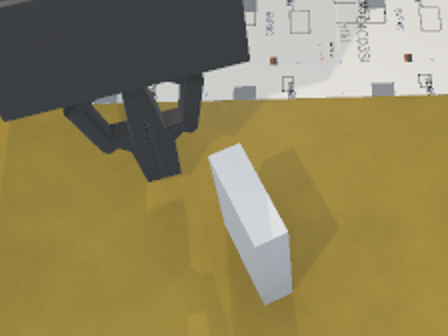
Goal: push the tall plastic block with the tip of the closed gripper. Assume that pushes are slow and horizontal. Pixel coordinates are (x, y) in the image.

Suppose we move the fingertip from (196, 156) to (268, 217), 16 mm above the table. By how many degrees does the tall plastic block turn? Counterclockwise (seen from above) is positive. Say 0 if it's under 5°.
-16
